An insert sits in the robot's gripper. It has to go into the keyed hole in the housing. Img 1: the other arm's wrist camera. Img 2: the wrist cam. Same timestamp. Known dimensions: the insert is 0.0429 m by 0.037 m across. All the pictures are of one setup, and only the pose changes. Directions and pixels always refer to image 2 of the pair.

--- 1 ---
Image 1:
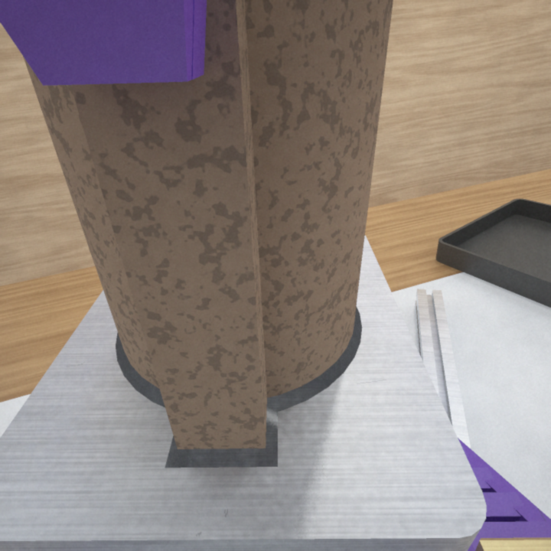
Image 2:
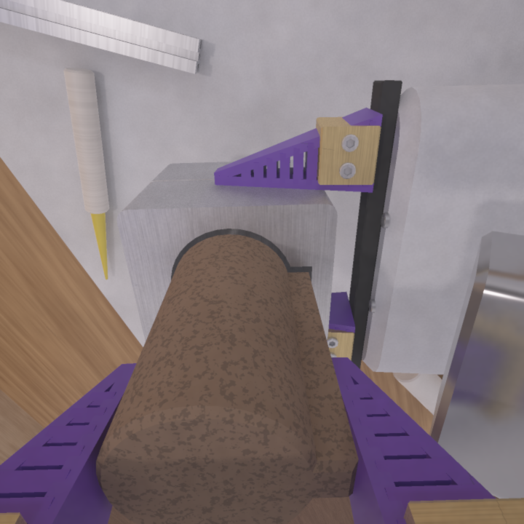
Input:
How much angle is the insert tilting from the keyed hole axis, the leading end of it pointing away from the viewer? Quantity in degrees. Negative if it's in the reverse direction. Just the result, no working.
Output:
0
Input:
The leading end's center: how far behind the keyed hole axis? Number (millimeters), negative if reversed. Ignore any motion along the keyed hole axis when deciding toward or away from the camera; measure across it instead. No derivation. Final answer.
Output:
0.0
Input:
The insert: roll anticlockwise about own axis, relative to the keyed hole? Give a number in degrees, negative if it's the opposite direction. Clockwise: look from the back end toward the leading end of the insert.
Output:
0
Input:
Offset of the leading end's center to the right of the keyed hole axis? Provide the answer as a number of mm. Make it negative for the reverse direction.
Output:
0.0
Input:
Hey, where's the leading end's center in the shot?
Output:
[232, 285]

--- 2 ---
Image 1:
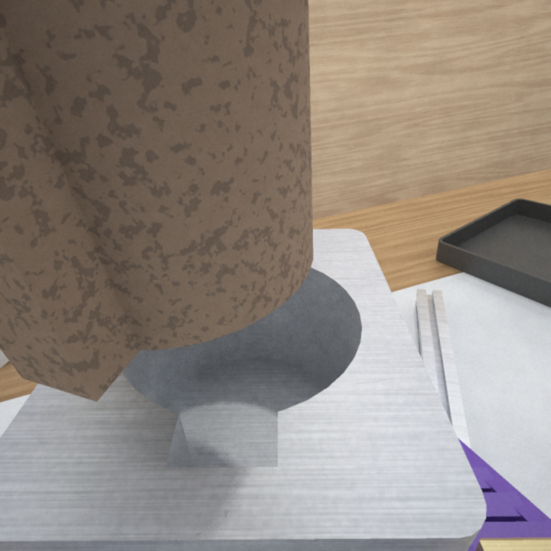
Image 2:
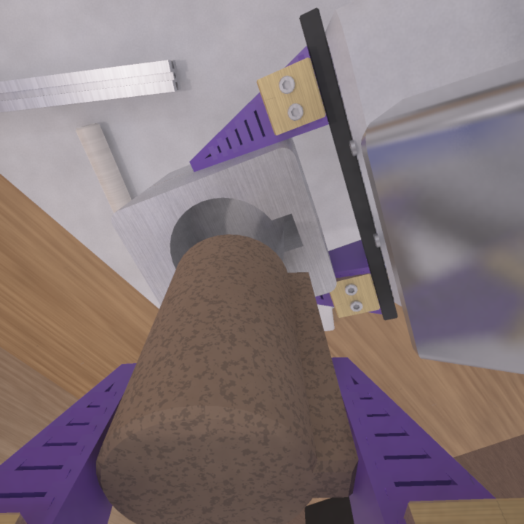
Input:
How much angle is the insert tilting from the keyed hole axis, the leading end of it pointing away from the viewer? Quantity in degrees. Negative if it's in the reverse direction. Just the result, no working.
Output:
0
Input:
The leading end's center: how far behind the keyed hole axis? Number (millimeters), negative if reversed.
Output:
4.9
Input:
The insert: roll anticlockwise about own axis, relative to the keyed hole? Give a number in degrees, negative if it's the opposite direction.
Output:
-20
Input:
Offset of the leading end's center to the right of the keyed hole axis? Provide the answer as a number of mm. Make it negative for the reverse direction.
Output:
4.8
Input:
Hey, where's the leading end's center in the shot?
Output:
[232, 285]

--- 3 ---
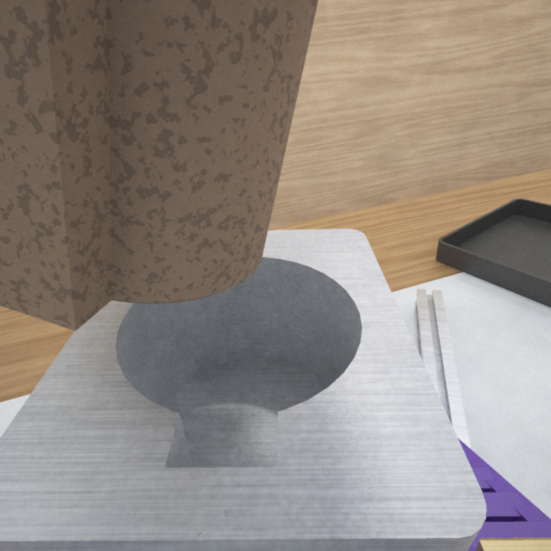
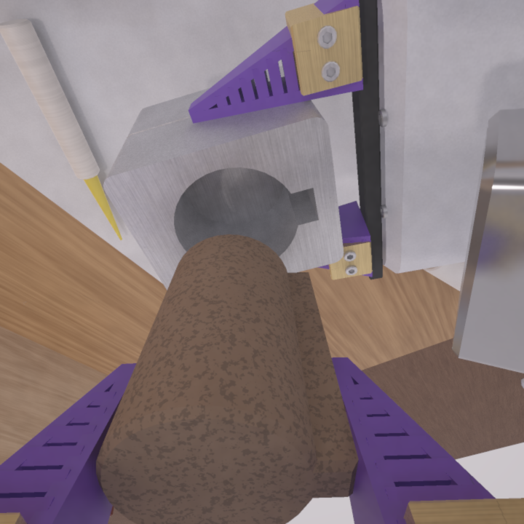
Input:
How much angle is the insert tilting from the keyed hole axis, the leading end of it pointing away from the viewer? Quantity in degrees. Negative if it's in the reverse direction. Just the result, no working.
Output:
13
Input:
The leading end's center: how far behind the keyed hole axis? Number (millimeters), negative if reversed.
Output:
15.7
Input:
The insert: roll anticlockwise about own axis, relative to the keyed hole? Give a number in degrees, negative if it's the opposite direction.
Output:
-13
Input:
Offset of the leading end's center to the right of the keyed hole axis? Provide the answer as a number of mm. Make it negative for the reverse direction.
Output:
-2.9
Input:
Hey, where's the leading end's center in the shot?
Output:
[232, 285]

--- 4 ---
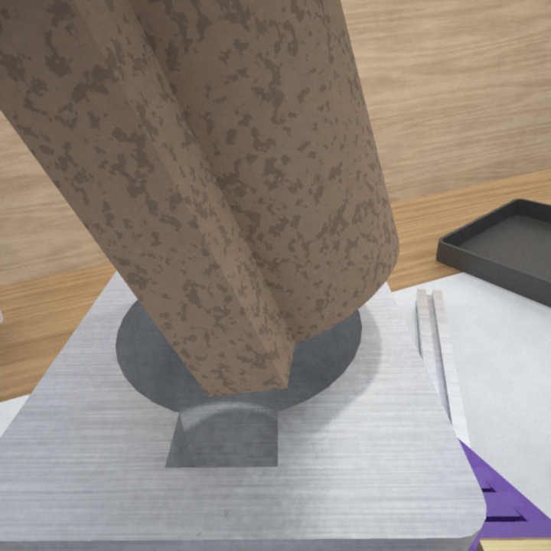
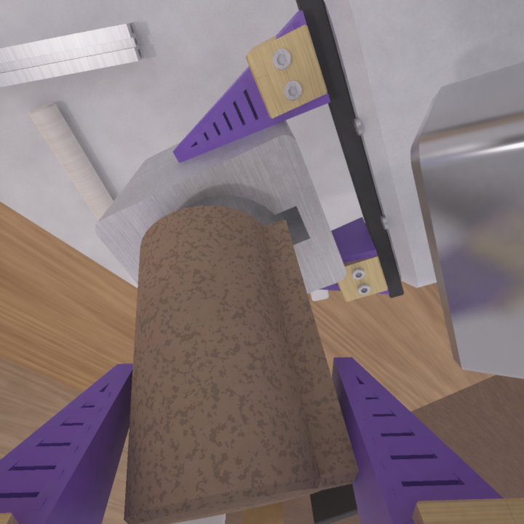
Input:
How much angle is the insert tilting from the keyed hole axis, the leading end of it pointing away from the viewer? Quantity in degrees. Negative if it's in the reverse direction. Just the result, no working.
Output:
-18
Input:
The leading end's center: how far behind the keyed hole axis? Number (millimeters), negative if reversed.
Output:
-4.5
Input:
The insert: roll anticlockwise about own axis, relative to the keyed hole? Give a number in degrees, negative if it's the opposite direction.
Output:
-10
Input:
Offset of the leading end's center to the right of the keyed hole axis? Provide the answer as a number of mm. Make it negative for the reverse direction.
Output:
-6.6
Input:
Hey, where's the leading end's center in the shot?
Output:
[206, 249]

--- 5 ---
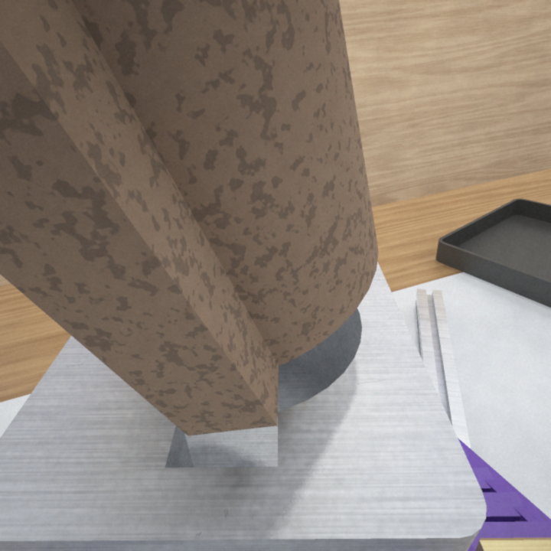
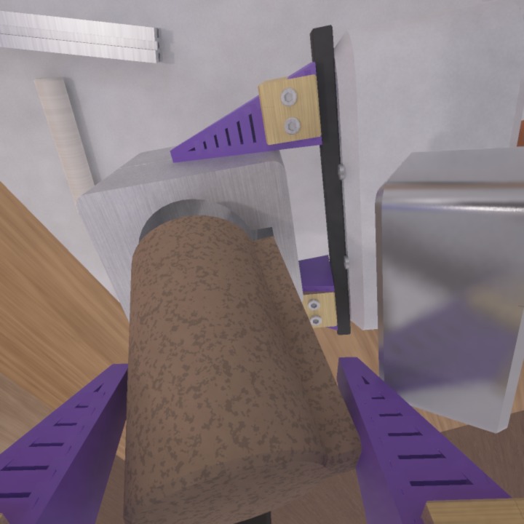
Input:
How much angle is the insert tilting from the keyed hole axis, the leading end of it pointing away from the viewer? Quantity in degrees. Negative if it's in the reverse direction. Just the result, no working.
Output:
-9
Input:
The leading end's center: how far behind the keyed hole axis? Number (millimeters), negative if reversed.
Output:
-2.8
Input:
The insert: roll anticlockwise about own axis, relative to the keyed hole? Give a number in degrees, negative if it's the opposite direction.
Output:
-3
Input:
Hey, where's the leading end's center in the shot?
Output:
[196, 263]
